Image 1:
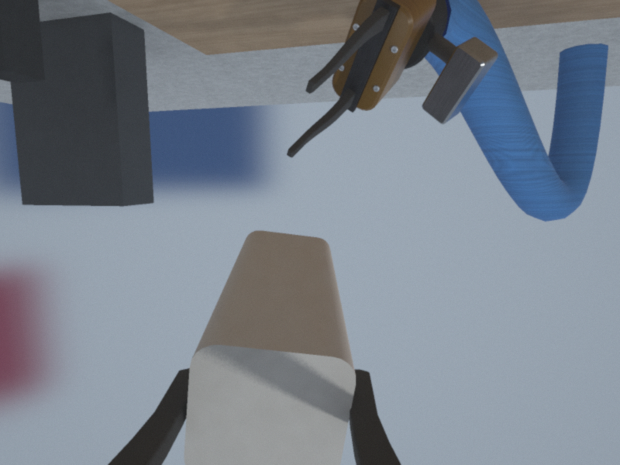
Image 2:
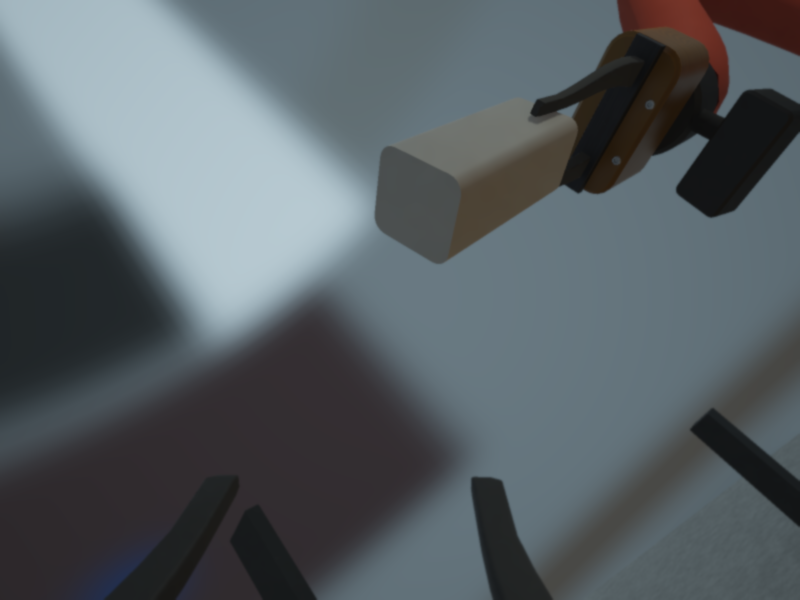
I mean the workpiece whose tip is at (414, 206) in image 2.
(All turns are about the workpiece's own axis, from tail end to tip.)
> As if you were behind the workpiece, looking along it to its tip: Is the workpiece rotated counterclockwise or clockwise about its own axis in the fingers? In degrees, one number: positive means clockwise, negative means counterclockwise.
8
